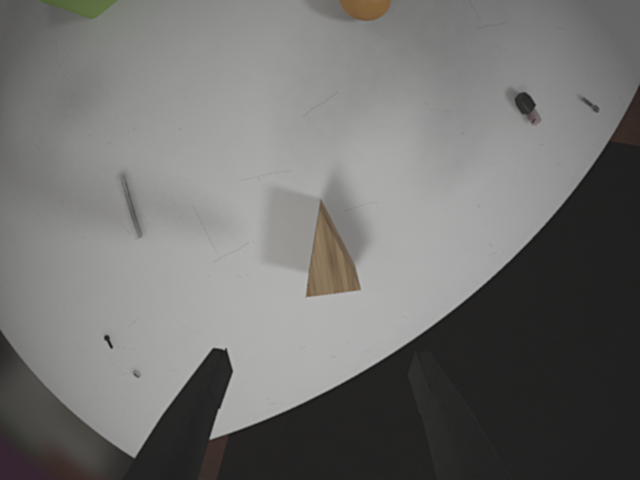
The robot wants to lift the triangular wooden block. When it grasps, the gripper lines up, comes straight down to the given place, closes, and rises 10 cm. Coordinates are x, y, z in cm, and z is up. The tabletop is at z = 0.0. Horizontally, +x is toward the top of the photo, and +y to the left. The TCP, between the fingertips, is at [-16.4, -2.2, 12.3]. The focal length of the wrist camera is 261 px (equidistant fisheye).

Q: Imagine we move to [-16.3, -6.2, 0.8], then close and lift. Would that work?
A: No

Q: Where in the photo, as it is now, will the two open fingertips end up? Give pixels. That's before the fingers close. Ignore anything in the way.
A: [315, 263] and [417, 264]

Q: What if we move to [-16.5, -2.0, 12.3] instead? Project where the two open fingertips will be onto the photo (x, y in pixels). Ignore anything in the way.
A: [227, 360] and [407, 364]

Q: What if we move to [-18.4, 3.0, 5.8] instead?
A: [198, 312] and [314, 320]

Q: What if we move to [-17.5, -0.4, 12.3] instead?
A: [205, 369] and [374, 379]

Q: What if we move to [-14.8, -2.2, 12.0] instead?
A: [225, 333] and [416, 337]
